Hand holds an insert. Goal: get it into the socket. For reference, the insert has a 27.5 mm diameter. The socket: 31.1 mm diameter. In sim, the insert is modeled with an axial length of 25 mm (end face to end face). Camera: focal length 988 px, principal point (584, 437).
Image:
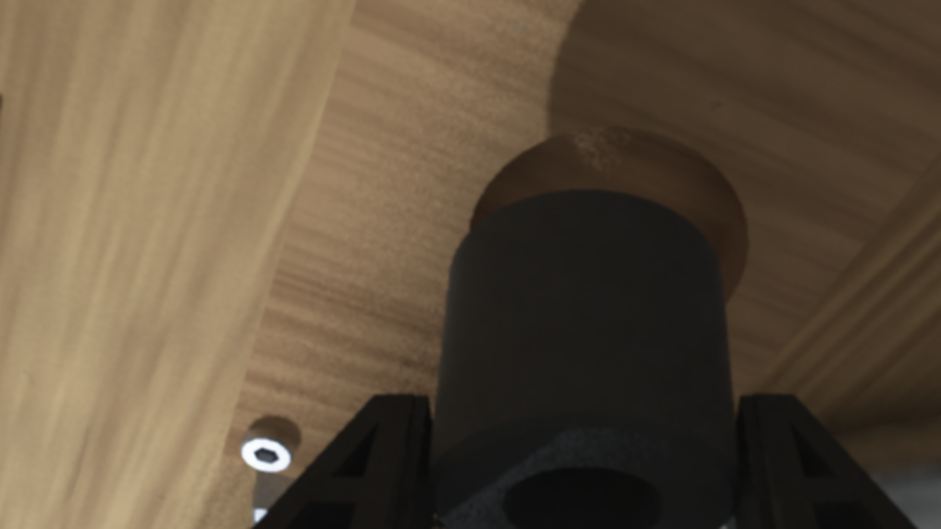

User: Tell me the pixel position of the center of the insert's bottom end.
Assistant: (585, 291)
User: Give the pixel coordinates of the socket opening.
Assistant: (607, 254)
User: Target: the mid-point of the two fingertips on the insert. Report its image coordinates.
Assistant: (584, 432)
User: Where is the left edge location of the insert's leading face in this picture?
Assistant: (449, 292)
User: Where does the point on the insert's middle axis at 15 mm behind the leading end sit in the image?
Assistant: (584, 415)
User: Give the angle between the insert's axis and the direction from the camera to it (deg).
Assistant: 49.2 degrees
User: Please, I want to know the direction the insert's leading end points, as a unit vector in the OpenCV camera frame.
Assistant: [0.01, -0.84, 0.54]
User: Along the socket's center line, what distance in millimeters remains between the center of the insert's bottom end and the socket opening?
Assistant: 11.1 mm
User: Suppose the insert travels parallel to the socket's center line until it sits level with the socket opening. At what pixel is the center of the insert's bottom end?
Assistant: (585, 226)
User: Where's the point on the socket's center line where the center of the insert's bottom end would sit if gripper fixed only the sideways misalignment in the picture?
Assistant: (609, 319)
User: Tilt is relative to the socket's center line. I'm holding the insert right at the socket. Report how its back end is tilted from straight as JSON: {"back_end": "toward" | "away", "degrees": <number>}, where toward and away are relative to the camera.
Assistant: {"back_end": "away", "degrees": 10.8}
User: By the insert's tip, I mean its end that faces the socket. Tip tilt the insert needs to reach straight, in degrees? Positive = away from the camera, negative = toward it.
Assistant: +10.8°
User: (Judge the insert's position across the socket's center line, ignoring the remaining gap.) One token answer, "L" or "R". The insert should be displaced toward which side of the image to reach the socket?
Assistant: R
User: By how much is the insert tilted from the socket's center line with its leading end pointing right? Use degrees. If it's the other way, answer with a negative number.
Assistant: 0.7
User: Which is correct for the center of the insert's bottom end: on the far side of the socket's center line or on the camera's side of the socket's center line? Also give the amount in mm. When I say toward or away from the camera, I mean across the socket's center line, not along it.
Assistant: Camera's side, 3.8 mm
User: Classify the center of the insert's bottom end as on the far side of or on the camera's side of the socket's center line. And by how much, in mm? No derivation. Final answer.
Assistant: Camera's side, 3.8 mm
